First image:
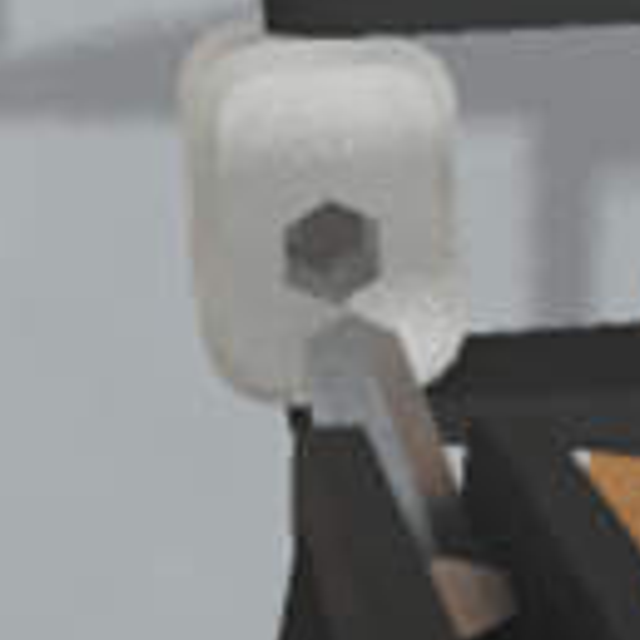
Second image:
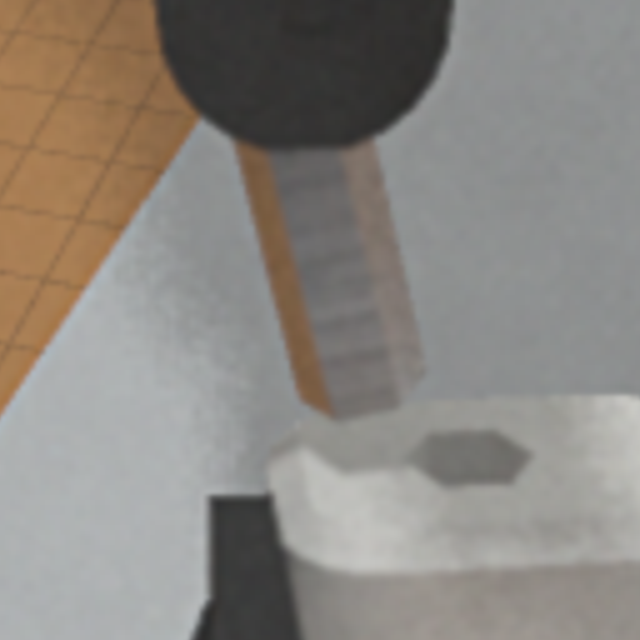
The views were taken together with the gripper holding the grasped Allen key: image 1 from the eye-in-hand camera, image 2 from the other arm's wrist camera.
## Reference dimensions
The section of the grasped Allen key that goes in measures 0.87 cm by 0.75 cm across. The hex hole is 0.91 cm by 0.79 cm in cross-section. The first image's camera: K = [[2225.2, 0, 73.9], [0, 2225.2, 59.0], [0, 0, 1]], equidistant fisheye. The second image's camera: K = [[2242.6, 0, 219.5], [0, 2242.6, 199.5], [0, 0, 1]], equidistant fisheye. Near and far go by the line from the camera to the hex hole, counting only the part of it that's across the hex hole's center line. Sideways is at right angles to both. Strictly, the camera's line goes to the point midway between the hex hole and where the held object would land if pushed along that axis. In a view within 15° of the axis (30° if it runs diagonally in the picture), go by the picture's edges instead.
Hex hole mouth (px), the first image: [332, 253]
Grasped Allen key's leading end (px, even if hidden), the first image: [350, 356]
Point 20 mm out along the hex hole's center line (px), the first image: [368, 324]
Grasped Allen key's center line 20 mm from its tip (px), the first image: [398, 495]
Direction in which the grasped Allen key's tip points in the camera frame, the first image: [-0.07, -0.38, 0.92]
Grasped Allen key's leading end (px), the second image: [365, 392]
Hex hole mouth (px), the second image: [468, 457]
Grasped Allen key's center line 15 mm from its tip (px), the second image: [315, 189]
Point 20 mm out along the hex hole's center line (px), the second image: [478, 179]
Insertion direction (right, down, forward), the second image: [0.02, 0.93, 0.36]
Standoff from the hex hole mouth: 5 mm
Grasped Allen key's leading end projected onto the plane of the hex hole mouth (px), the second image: [364, 464]
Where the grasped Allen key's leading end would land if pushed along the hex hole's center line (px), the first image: [341, 336]

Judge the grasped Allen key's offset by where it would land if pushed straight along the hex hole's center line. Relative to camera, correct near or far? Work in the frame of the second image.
Far

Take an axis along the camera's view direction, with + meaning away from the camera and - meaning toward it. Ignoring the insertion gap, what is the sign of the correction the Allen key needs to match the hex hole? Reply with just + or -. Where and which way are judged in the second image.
+

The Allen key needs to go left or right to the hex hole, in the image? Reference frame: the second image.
Right

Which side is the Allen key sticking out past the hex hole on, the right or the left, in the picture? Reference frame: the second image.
left

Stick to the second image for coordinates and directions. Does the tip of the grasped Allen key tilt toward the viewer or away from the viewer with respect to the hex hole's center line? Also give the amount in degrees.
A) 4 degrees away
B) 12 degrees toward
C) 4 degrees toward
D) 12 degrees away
A

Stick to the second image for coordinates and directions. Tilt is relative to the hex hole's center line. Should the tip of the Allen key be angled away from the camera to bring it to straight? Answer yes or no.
no

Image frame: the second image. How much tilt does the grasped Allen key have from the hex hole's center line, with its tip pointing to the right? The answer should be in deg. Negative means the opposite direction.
12

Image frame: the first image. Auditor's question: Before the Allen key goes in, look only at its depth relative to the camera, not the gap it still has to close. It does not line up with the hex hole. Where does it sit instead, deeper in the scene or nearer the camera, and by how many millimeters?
Deeper in the scene, 7 mm

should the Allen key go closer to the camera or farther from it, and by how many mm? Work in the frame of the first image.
closer to the camera, 7 mm
